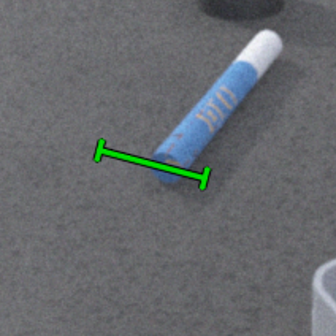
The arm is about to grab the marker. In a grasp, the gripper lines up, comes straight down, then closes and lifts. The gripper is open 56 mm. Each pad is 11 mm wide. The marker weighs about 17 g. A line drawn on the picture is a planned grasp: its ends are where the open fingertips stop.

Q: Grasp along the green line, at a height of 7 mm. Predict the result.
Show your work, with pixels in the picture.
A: Open fingertips: (99, 150) and (204, 178)
Way in: clear.
The fingers overlap it by 9 mm from their tips.
Width at the pads: 15 mm
Once gripped, the pads press on it head-on.
Weight: about 17 g
Center of mass: (223, 98), 68 mm horizontally from the middle of where it's gripped
The pads can hold that.
Answer: It's held firmly, and lifts cleanly.
